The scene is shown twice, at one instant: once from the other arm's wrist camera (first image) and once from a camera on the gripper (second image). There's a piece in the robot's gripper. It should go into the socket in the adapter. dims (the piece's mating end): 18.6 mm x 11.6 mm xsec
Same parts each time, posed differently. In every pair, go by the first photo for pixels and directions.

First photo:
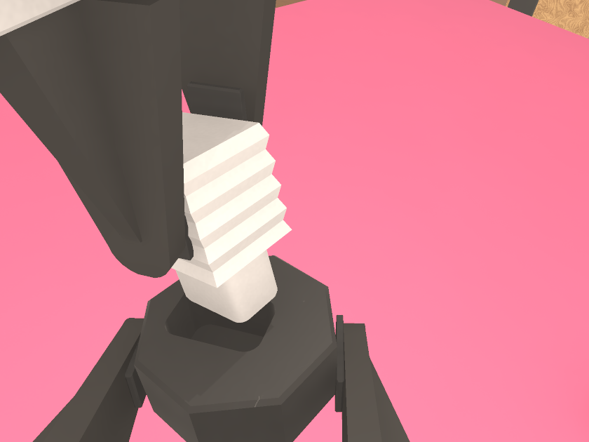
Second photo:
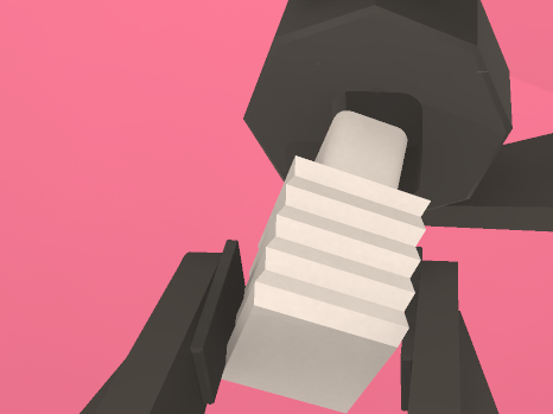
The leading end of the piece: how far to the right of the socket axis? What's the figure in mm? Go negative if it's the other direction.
+3.0
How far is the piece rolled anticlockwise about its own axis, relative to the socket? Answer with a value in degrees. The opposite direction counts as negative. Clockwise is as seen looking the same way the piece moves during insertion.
-21
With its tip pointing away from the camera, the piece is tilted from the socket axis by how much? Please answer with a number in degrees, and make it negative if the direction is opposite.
-10
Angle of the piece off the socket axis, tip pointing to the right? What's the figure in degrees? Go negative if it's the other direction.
+7
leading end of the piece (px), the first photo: (231, 295)

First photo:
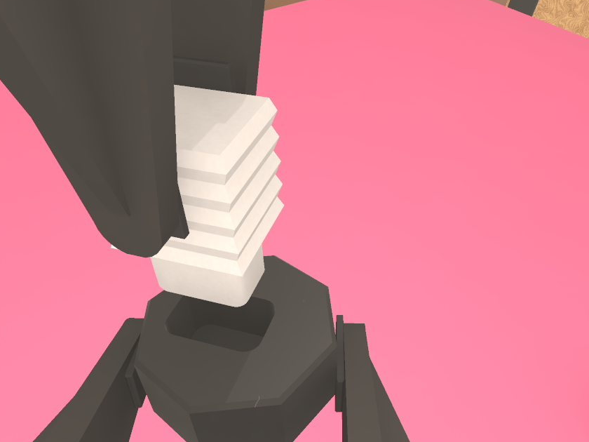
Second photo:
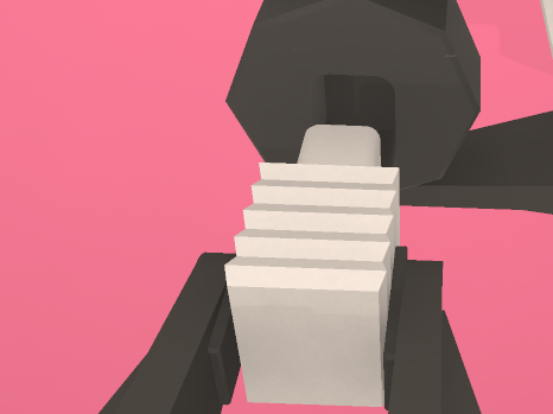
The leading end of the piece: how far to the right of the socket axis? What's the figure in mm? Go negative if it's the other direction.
0.0
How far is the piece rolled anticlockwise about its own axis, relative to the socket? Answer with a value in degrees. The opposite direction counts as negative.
0
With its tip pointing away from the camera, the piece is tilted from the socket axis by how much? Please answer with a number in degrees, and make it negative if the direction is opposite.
0
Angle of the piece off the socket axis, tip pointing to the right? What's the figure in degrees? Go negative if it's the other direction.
0
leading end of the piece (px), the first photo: (213, 278)

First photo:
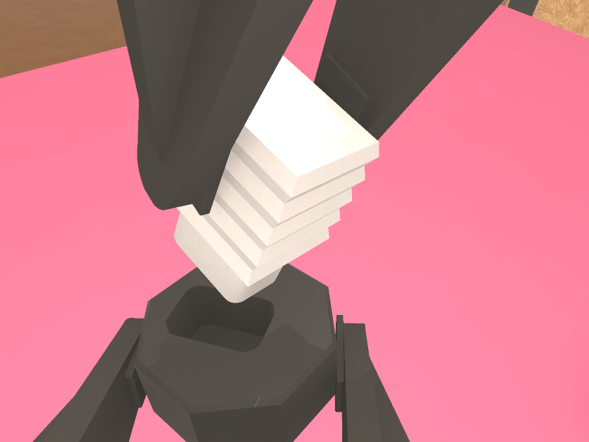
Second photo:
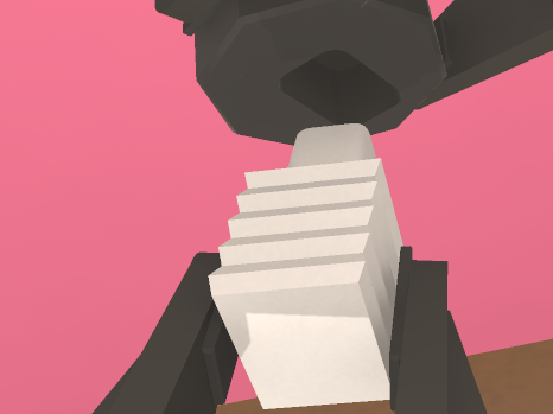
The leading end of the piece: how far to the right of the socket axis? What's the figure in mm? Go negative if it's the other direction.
+2.8
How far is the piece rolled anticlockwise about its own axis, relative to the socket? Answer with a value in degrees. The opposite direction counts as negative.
-25
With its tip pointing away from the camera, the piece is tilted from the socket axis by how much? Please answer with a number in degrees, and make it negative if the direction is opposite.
+13
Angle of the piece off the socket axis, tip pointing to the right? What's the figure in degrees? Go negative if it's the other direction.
-20
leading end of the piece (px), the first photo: (224, 258)

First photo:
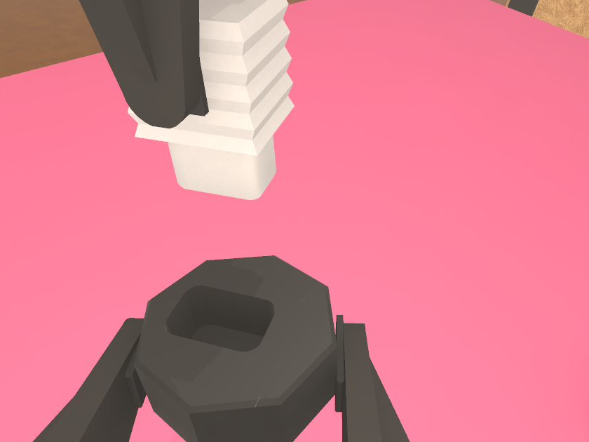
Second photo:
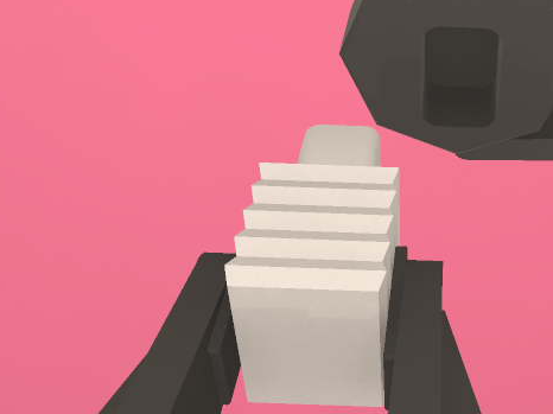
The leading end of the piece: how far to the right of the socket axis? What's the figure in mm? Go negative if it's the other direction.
+6.4
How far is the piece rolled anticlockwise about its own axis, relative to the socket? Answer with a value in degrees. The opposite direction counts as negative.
0
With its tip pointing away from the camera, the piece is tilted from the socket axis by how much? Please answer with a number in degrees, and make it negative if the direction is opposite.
0
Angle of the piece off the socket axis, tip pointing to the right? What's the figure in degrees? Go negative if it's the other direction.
+1
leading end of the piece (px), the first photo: (228, 179)
